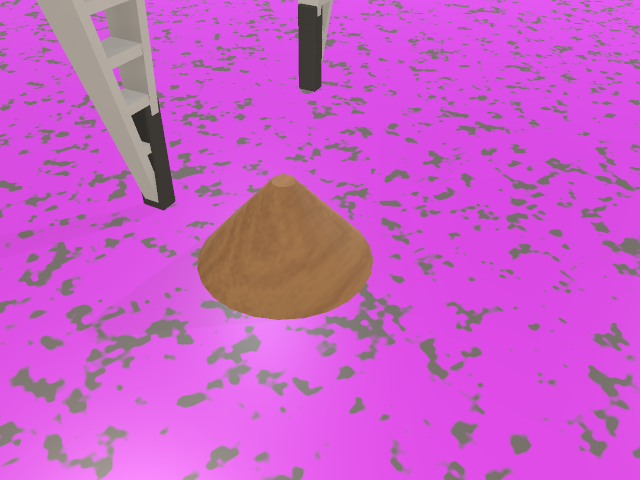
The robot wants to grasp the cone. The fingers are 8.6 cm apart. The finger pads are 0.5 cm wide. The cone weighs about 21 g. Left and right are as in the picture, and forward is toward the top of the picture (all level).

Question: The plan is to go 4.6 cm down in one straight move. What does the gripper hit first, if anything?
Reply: The table
